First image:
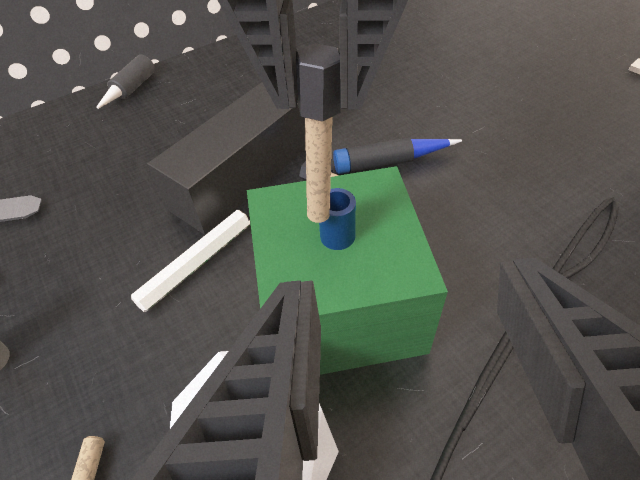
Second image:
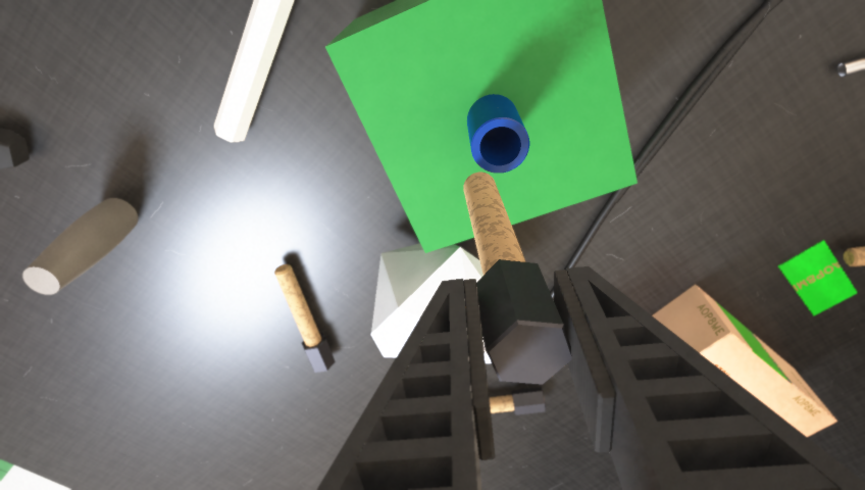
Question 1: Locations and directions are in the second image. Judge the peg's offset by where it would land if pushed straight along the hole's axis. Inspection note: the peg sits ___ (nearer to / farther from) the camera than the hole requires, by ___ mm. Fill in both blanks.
Farther from, 9.8 mm

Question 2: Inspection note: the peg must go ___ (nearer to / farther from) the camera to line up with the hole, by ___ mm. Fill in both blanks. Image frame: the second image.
Nearer to, 9.8 mm

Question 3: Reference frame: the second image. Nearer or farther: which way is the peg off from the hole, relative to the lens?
Farther

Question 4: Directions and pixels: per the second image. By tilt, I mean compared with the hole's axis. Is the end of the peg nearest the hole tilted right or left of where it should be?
left

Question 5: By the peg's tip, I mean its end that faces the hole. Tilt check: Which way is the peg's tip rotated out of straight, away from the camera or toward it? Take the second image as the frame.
The tip is rotated 2° away from the camera.

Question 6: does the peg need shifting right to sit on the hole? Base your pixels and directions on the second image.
yes
